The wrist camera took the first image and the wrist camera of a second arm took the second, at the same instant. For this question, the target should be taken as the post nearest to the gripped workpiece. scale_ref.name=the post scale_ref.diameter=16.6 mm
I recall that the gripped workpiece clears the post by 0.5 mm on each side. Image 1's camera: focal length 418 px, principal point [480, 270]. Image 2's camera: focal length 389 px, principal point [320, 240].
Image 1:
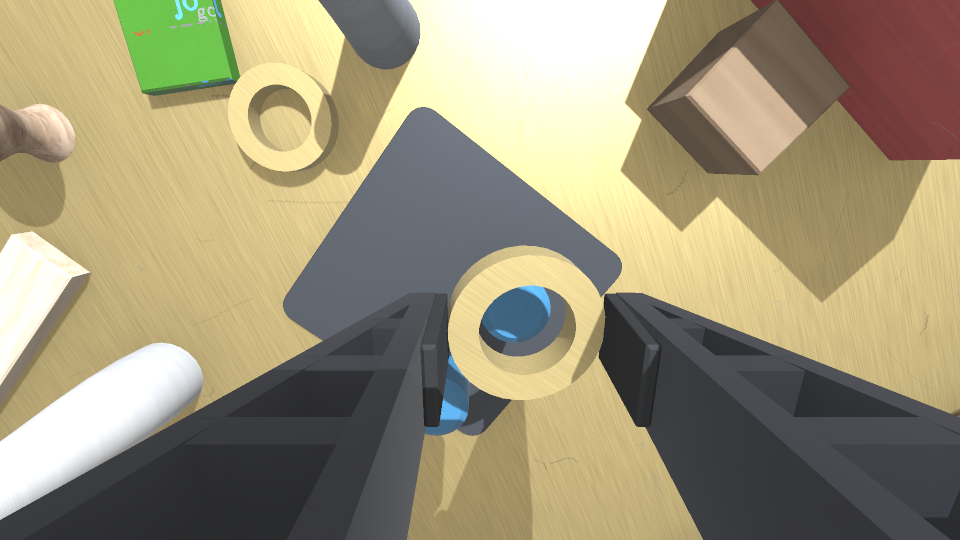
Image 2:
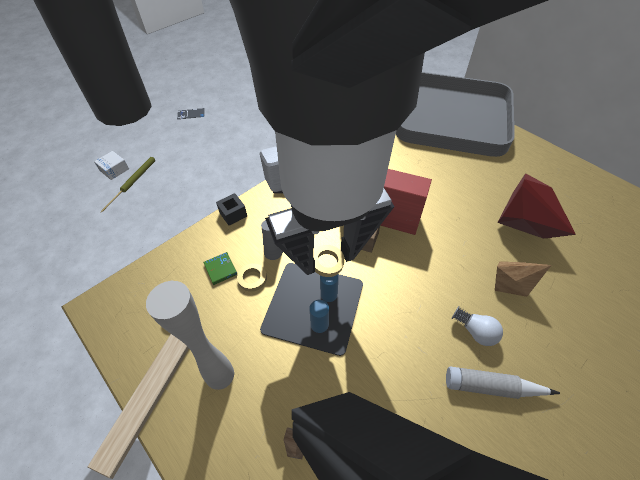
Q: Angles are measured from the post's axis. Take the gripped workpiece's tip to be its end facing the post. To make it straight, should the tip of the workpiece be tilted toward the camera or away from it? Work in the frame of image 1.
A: The tip should be tilted 5° away from the camera.
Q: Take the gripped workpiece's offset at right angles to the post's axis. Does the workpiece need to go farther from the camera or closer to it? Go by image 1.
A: Farther from the camera, by 4 mm.
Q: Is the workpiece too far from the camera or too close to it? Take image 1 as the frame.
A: Too close to the camera, by 4 mm.
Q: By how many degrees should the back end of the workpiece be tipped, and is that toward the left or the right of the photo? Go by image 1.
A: 4°, toward the left.
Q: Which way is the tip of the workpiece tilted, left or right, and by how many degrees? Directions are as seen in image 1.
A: Left, 4 degrees
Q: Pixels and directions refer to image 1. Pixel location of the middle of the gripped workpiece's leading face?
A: [521, 316]
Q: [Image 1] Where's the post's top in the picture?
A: [515, 312]
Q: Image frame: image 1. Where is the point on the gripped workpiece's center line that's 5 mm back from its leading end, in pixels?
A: [526, 327]
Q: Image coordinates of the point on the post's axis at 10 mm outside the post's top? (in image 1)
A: [519, 329]
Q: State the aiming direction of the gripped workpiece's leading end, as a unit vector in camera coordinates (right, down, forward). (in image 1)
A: [-0.09, -0.31, 0.95]
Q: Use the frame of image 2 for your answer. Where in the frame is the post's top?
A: [329, 275]
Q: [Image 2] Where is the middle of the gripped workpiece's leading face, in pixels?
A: [327, 262]
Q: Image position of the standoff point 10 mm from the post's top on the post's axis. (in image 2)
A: [329, 269]
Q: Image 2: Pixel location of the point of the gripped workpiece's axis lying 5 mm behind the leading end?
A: [327, 259]
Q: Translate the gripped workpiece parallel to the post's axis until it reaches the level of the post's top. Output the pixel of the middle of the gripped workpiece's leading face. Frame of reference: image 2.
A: [327, 271]
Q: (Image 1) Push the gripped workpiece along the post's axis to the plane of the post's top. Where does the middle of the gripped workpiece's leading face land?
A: [514, 293]
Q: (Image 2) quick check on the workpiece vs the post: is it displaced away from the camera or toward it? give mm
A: away from the camera, 4 mm
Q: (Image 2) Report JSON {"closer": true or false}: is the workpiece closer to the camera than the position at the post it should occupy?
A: {"closer": false}
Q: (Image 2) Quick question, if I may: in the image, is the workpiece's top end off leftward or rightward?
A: It is off 6° rightward.
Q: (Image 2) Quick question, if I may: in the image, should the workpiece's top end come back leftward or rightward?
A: It should come back 6° leftward.
